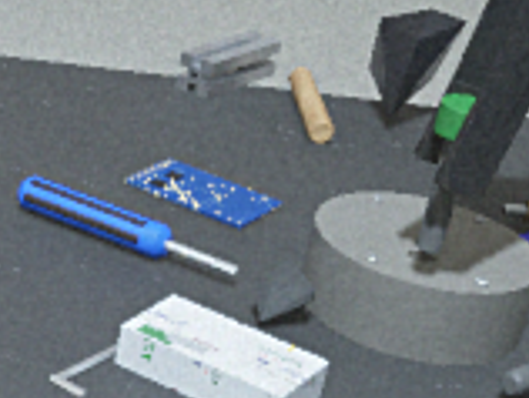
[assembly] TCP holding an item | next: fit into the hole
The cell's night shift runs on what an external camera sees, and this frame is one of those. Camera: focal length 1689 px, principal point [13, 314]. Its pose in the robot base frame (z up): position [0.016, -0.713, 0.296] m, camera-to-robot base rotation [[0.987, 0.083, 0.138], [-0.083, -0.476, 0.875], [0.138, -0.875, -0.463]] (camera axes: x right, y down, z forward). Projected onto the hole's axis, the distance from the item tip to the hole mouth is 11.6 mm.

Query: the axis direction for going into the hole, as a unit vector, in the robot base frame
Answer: [0.00, 0.00, -1.00]
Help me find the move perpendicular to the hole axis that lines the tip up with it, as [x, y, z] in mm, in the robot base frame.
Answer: [6.9, 20.1, 0.0]
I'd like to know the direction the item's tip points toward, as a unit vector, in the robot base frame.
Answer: [0.00, 0.00, -1.00]
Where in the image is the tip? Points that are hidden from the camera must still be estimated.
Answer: [427, 250]
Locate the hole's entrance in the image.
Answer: [421, 255]
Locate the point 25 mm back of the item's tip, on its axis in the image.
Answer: [444, 190]
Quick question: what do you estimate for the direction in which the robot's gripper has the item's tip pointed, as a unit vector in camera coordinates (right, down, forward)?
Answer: [-0.14, 0.88, 0.46]
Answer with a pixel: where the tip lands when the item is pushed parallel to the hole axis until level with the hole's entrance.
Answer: [420, 277]
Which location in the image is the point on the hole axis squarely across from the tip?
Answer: [429, 229]
